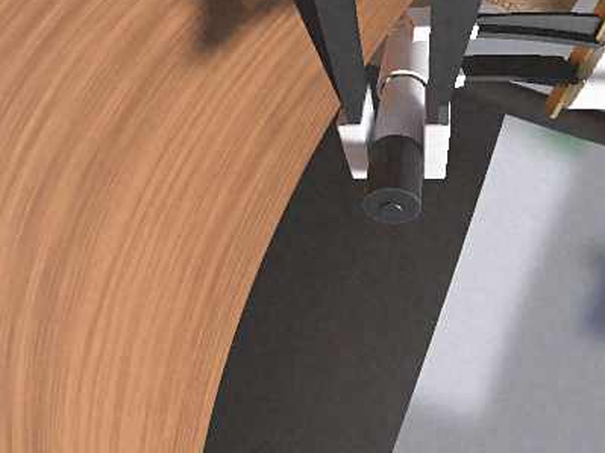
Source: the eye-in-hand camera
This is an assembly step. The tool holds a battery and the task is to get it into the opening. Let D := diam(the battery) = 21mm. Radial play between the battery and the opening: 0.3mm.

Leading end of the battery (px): (403, 93)
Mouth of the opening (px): (404, 91)
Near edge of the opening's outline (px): (406, 74)
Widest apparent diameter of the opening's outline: 44 px
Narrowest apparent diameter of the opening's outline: 32 px
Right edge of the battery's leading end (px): (425, 95)
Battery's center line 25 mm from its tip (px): (400, 125)
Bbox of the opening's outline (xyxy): [382, 74, 426, 106]
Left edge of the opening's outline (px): (381, 89)
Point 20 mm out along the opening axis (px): (400, 119)
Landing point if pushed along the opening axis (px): (404, 91)
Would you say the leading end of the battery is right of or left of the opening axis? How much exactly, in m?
Right, 0.0001 m
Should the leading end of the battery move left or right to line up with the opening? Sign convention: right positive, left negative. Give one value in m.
-0.0001
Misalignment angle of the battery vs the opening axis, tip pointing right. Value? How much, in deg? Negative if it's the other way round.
0
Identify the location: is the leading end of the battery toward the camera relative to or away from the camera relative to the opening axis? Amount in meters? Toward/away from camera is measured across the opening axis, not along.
Toward, 0.0001 m
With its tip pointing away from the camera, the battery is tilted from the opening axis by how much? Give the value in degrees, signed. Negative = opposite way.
7
